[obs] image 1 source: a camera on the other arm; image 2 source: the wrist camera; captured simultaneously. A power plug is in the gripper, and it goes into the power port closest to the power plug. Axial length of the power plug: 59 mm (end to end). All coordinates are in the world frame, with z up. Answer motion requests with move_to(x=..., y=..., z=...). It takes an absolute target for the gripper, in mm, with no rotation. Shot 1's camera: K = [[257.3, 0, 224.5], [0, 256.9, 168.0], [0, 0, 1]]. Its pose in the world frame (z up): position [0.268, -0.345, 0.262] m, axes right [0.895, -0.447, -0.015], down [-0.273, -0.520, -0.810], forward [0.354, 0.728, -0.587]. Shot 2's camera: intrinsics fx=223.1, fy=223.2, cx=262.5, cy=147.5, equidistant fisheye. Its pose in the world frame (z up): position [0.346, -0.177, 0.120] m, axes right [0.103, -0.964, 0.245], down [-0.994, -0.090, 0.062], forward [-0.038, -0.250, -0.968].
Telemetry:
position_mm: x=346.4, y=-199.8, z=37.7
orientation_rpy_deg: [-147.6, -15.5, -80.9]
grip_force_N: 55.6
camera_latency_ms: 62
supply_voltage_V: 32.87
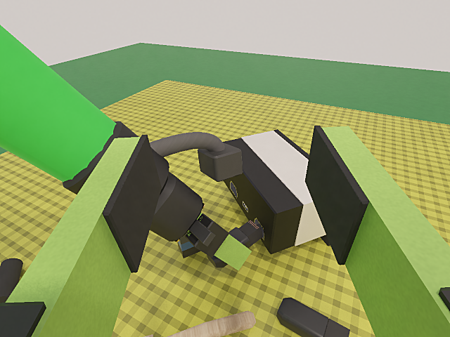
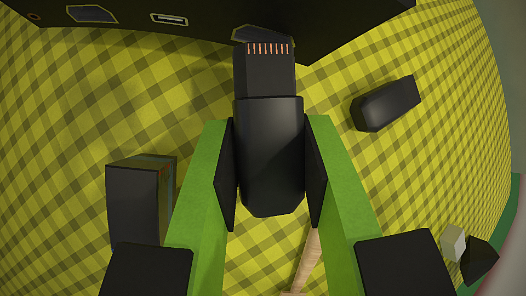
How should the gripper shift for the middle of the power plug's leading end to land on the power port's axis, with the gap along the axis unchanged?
move_to(x=346.4, y=-199.8, z=35.1)
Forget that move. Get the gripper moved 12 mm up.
move_to(x=346.4, y=-199.8, z=49.7)
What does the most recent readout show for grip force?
55.6 N
